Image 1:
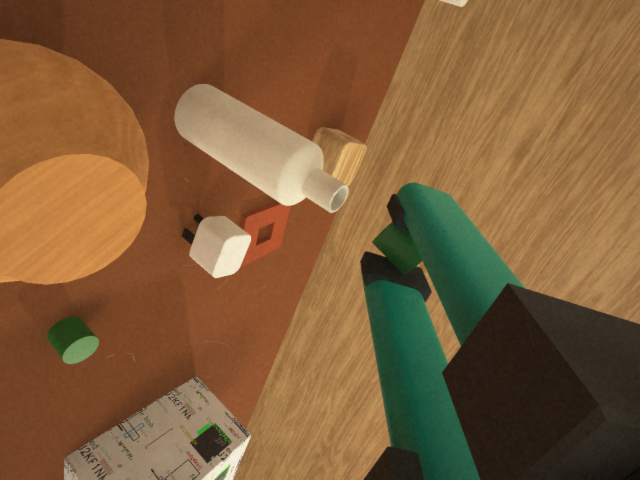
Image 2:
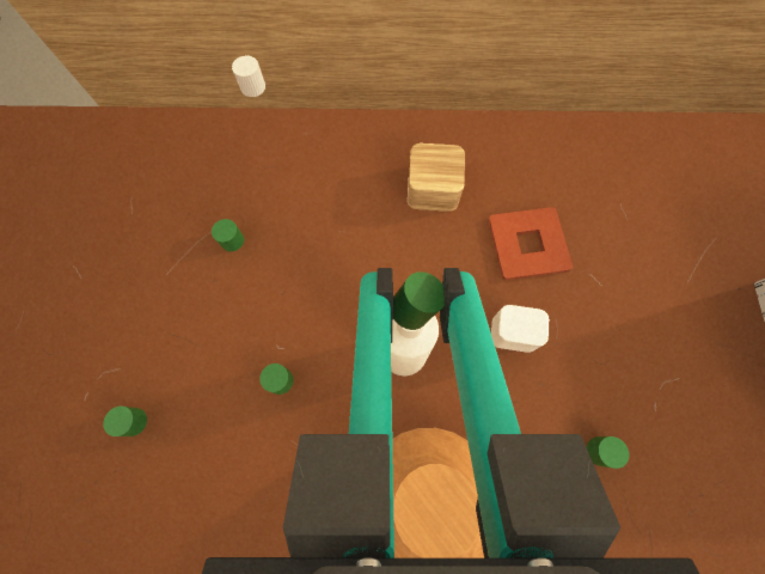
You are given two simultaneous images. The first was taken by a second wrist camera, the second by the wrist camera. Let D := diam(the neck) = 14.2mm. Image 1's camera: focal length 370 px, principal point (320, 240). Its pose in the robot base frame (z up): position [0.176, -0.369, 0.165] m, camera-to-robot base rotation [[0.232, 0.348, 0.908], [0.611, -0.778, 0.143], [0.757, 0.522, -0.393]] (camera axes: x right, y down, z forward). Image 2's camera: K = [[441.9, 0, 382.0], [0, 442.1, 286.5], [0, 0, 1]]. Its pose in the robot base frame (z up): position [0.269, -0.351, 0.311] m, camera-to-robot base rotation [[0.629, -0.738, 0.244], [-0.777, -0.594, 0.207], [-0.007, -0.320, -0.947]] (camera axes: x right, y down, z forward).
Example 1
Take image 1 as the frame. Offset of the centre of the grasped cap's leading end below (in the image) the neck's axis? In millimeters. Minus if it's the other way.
-1.1
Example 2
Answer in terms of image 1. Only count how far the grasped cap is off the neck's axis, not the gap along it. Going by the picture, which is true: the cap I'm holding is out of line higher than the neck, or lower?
higher
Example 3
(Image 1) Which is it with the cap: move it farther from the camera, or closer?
Move it farther from the camera, 4.4 mm.
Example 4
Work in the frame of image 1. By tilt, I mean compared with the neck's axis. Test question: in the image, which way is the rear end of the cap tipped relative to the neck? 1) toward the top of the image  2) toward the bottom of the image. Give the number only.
2
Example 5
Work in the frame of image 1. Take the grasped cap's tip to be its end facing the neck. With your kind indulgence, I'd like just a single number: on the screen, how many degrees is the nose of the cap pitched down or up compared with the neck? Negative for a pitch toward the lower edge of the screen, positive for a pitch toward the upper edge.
+13.8°
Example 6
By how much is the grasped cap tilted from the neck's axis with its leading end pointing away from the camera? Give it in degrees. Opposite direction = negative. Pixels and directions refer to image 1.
-16.8
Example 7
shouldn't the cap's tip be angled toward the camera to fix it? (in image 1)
no
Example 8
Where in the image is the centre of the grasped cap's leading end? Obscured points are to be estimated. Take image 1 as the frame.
(387, 226)
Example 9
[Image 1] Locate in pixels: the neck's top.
(339, 199)
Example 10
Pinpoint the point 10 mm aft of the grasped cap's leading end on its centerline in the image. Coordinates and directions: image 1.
(405, 243)
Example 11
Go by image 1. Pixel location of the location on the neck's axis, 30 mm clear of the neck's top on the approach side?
(395, 234)
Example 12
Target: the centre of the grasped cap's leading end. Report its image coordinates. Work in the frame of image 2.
(409, 310)
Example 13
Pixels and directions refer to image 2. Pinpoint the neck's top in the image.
(411, 317)
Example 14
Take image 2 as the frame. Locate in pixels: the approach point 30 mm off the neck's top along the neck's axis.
(415, 300)
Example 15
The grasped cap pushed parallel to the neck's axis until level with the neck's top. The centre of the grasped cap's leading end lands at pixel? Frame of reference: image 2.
(406, 325)
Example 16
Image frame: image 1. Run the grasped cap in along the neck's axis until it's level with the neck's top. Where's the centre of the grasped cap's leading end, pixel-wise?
(336, 194)
